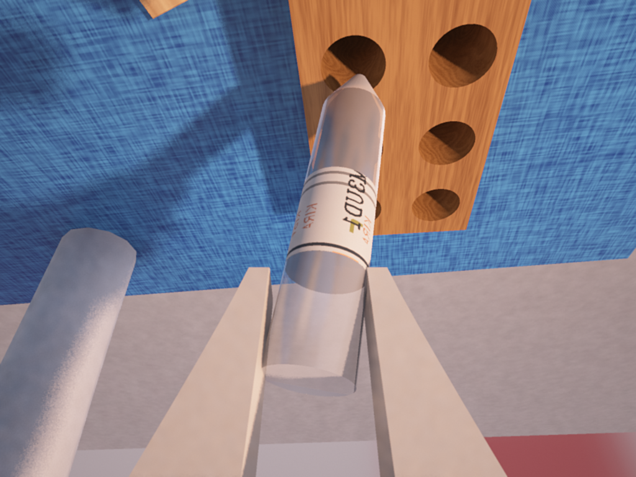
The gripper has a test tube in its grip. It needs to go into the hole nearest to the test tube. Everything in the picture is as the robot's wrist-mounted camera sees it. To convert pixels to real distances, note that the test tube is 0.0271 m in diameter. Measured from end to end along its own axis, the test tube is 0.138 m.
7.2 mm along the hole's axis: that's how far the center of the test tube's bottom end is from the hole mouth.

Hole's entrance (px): (353, 67)
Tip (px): (359, 80)
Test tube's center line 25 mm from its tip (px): (353, 115)
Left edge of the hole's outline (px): (321, 72)
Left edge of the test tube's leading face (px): (351, 81)
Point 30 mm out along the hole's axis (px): (356, 105)
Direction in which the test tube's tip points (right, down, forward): [0.16, -0.81, 0.56]
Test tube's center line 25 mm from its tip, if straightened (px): (362, 113)
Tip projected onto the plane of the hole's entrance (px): (358, 72)
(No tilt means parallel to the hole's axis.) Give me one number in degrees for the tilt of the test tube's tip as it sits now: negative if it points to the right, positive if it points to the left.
-10°
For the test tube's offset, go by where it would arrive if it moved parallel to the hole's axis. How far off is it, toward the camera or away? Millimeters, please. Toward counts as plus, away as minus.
-2.7 mm
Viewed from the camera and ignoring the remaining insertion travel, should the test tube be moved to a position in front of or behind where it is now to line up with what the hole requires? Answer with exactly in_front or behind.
in_front
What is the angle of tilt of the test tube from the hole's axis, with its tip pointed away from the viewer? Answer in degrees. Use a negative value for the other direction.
-2
